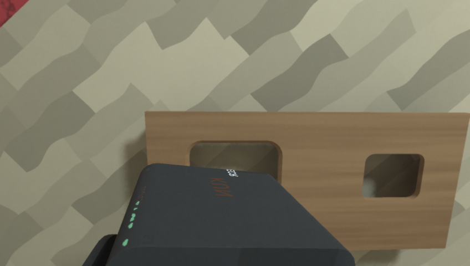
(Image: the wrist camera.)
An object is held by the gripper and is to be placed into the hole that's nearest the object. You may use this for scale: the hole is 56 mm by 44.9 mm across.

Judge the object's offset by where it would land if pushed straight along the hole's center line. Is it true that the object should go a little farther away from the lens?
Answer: Yes
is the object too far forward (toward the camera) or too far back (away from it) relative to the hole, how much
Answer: too far forward, 8.5 mm
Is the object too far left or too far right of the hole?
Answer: left
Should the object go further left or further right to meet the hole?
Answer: right
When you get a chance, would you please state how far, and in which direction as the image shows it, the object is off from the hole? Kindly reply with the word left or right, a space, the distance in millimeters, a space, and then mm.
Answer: left 12.9 mm
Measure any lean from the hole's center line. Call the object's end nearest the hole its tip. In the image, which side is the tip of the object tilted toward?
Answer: Left
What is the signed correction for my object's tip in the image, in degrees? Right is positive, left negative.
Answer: 11°
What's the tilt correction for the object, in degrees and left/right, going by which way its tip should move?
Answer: 11° right
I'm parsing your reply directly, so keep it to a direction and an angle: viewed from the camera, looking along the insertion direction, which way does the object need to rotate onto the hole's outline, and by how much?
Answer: counterclockwise 10°
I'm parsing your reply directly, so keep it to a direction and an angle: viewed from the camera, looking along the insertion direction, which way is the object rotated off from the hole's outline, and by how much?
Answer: clockwise 10°
